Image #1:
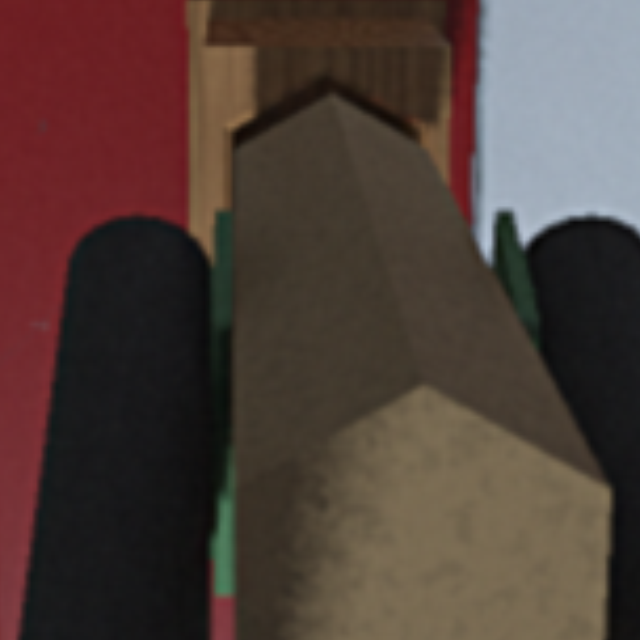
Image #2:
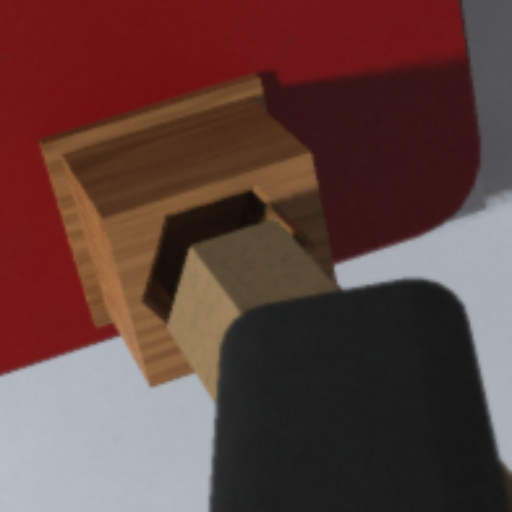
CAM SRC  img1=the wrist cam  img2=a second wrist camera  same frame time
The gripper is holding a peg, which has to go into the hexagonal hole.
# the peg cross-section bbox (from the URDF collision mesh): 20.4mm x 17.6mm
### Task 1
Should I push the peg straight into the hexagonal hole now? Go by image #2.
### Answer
Yes. It's lined up and straight, so guide it straight in.
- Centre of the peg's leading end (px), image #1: (330, 205)
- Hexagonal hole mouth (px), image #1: (326, 185)
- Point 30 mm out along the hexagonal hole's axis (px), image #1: (342, 253)
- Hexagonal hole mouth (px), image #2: (229, 272)
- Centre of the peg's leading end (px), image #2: (248, 300)
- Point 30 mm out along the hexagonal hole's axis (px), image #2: (308, 374)
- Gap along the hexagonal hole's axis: 8.7 mm
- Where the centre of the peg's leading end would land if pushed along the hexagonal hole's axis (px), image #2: (227, 273)
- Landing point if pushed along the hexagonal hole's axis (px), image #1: (326, 187)
